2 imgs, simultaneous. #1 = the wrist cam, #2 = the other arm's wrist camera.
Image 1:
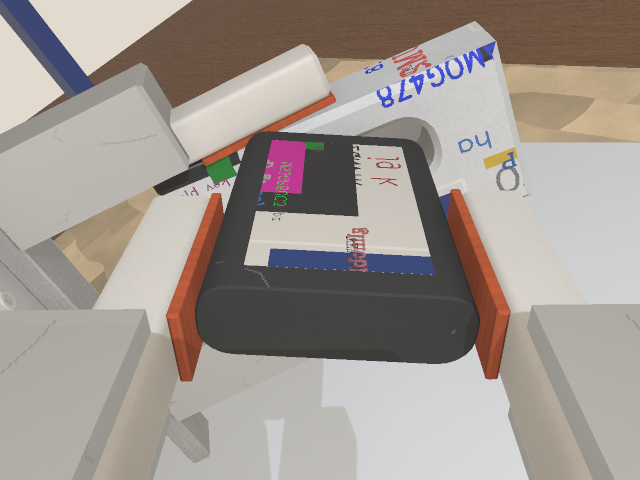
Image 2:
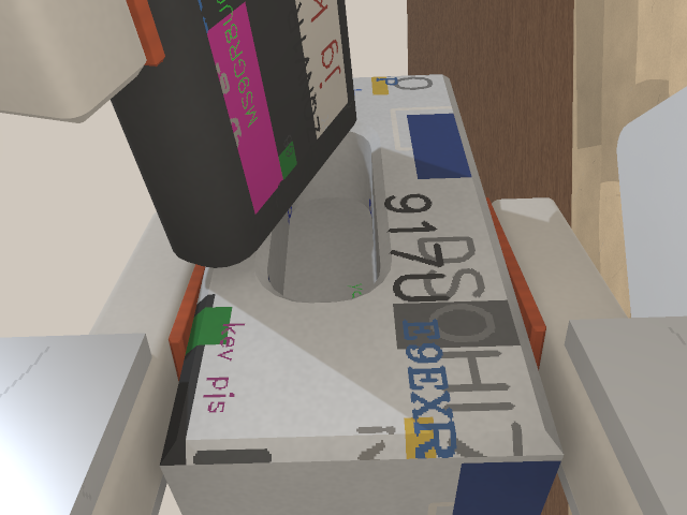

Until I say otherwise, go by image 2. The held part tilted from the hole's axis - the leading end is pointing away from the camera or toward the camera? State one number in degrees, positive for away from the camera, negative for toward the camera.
+2
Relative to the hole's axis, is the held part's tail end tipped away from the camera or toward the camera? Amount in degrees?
toward, 2°
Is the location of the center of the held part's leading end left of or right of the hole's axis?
left
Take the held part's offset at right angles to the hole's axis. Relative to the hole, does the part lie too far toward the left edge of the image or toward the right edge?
It lies too far toward the left edge.
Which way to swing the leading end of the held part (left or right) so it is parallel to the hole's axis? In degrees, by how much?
left, 4°
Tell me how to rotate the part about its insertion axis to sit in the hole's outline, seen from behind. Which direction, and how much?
Counterclockwise, 26 degrees
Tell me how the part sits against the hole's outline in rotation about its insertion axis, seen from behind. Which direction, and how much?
Clockwise, 26 degrees
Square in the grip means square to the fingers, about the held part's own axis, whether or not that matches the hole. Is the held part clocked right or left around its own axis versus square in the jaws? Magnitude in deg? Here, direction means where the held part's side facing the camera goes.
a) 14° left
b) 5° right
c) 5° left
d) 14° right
c
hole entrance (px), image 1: x=346, y=177
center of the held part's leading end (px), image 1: x=334, y=160
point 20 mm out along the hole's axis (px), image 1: x=355, y=225
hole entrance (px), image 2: x=324, y=193
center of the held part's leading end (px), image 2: x=273, y=174
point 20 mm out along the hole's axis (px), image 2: x=315, y=64
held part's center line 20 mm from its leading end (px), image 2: x=243, y=40
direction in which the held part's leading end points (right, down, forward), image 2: [0.10, 0.71, 0.70]
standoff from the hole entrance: 4 mm
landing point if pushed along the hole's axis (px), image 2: x=276, y=197
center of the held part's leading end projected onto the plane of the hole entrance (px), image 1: x=333, y=152
